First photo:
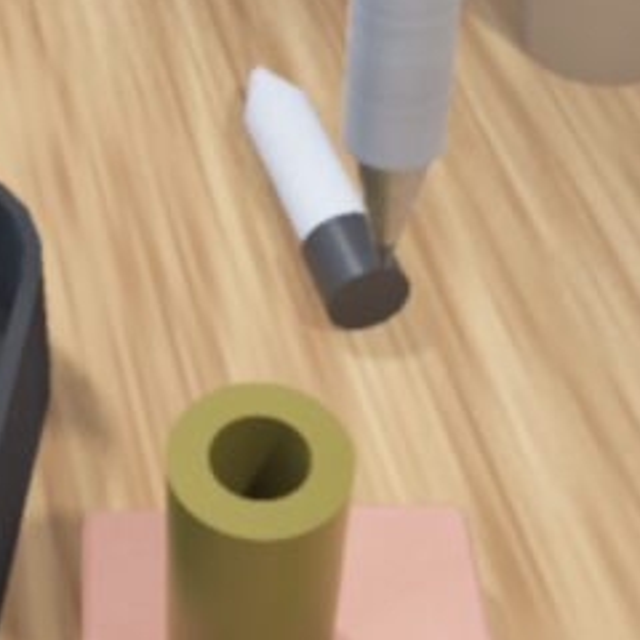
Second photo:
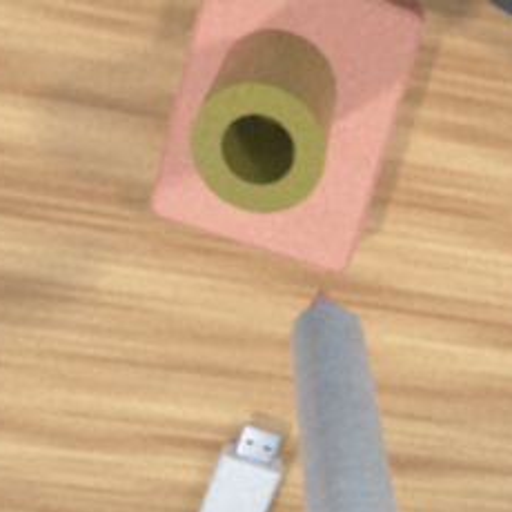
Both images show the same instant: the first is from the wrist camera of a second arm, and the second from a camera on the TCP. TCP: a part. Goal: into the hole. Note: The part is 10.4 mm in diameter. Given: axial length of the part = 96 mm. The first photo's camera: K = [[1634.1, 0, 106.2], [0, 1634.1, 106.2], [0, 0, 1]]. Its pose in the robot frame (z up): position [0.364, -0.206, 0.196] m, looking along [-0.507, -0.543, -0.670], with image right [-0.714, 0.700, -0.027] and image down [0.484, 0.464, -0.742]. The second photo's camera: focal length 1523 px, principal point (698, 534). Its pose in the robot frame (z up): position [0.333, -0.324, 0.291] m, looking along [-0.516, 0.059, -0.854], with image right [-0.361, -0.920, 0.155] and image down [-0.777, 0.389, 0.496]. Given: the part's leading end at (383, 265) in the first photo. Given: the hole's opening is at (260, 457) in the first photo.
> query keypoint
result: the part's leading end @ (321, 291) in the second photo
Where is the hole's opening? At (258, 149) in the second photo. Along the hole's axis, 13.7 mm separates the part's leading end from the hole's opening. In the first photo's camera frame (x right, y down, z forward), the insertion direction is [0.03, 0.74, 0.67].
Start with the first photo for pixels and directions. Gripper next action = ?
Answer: Swing the part's tail end 6° toward the camera, pivoting on its leading end. Move the part 11.0 mm left and 16.6 mm toward the camera. Then slide it straight in.
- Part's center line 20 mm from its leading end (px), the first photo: (395, 114)
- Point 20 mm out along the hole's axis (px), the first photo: (267, 335)
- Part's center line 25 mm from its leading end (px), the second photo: (330, 359)
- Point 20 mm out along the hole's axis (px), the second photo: (245, 189)
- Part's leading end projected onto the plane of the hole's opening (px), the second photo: (326, 260)
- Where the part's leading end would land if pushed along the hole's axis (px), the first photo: (372, 348)
